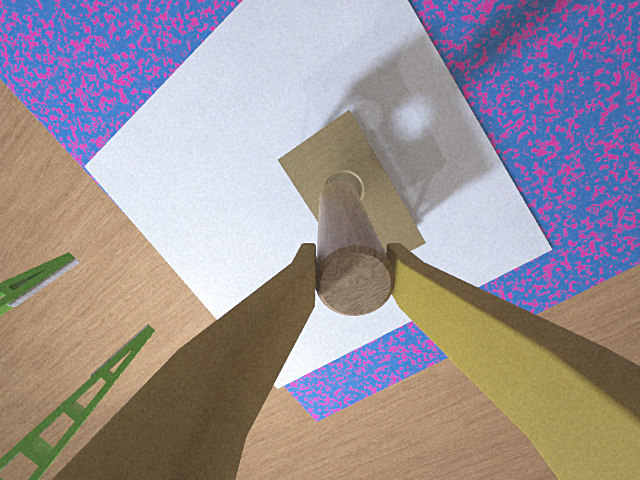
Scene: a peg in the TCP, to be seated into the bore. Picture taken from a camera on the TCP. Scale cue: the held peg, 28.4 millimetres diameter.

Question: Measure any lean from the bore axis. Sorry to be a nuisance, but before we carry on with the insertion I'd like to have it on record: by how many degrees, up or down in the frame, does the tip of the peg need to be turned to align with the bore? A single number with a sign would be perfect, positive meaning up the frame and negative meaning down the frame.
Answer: -2°
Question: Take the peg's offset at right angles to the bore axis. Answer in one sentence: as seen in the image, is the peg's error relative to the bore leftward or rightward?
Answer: Its error is leftward.
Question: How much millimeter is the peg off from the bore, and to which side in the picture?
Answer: 1.9 mm to the left
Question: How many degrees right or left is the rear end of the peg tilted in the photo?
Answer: 7° right.
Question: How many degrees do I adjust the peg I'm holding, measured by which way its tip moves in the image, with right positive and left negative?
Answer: 7°
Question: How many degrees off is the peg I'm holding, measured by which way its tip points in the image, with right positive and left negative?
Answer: -7°
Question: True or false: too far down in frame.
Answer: True
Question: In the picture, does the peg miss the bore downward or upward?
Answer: It misses downward in the picture.
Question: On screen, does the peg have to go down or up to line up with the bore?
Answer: Up
